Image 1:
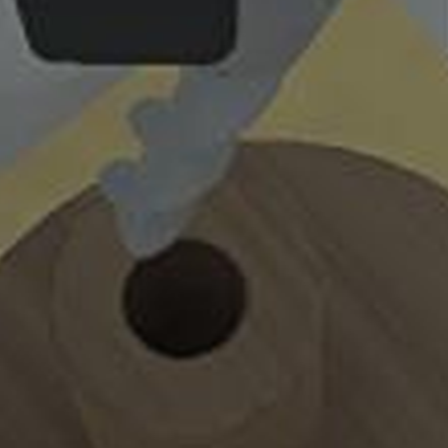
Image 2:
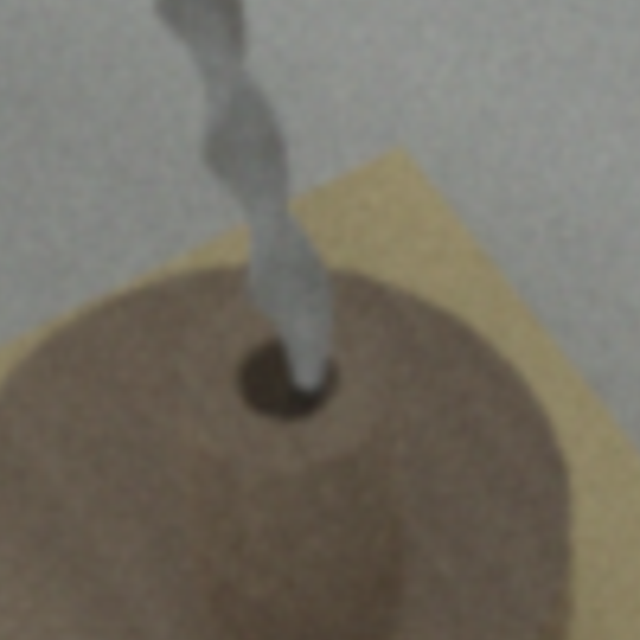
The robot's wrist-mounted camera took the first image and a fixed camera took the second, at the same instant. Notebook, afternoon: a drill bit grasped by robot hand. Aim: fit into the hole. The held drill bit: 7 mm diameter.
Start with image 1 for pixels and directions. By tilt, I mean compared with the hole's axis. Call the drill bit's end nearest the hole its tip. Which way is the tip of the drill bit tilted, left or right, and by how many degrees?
Left, 9 degrees
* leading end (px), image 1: [137, 209]
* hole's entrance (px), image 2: [288, 377]

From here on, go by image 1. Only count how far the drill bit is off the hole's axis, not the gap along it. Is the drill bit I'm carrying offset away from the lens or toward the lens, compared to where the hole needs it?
It's offset away from the lens.

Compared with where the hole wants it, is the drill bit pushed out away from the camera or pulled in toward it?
Pushed out
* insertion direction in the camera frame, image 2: [-0.06, 0.59, 0.80]
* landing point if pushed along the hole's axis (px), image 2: [313, 416]
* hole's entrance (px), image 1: [183, 296]

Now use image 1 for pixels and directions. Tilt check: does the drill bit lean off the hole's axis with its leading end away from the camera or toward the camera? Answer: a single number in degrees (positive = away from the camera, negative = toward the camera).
+7
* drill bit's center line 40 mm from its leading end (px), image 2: [210, 42]
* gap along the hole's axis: 9.0 mm
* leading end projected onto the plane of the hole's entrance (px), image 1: [145, 245]
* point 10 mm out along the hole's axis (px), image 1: [176, 259]
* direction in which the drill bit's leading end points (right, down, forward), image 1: [-0.21, 0.28, 0.94]
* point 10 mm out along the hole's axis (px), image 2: [283, 312]
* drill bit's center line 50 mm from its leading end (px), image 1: [248, 16]
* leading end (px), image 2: [309, 358]

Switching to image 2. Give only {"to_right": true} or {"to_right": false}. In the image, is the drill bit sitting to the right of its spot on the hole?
{"to_right": true}

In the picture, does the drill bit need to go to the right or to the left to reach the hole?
It needs to go to the left.
